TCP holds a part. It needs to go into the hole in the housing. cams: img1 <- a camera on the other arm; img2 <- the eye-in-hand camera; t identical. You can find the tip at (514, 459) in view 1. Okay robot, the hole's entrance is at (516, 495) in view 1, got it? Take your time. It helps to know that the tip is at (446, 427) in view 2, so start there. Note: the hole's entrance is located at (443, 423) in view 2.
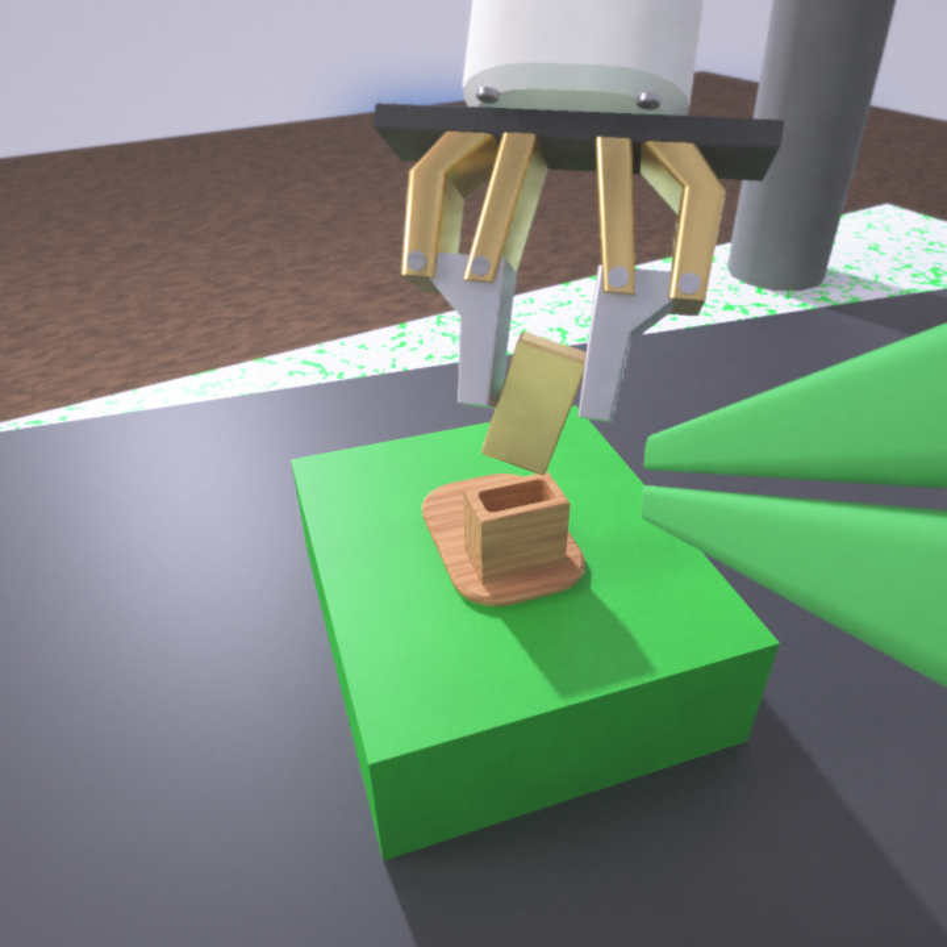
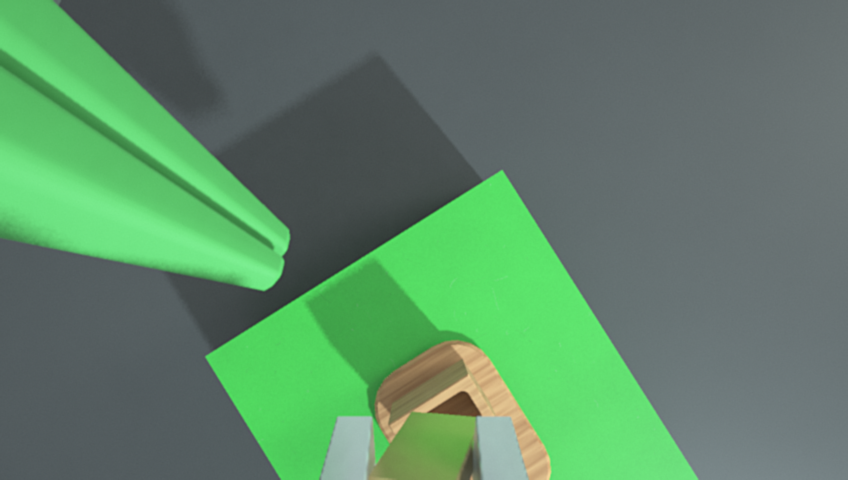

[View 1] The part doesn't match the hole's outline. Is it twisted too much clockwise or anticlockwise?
clockwise
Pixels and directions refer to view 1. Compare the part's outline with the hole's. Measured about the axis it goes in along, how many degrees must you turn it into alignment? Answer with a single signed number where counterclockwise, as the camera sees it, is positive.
+32 degrees
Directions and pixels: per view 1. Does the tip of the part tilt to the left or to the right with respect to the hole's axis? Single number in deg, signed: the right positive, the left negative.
-16
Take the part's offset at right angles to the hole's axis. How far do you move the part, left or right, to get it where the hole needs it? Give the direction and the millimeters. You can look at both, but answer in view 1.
0.8 mm right
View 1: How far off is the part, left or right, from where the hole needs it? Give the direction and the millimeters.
0.8 mm left
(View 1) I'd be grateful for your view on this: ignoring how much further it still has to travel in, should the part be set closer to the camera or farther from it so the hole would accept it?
farther
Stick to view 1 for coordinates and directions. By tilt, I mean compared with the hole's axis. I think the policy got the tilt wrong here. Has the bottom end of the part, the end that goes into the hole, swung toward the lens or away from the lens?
toward
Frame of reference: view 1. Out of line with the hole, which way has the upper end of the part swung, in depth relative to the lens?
Away from the lens
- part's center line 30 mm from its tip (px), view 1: (552, 352)
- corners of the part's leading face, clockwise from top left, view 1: (487, 444), (545, 465), (541, 475), (483, 454)
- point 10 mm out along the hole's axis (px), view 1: (517, 464)
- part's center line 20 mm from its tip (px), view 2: (425, 470)
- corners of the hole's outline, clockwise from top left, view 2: (401, 428), (465, 387), (485, 419), (421, 460)
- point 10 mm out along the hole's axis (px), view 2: (444, 436)
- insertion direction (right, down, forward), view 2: [0.00, 0.02, 1.00]
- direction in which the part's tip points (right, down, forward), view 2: [0.25, -0.12, 0.96]
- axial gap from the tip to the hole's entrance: 13.6 mm
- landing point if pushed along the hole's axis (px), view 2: (444, 411)
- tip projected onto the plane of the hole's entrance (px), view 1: (513, 502)
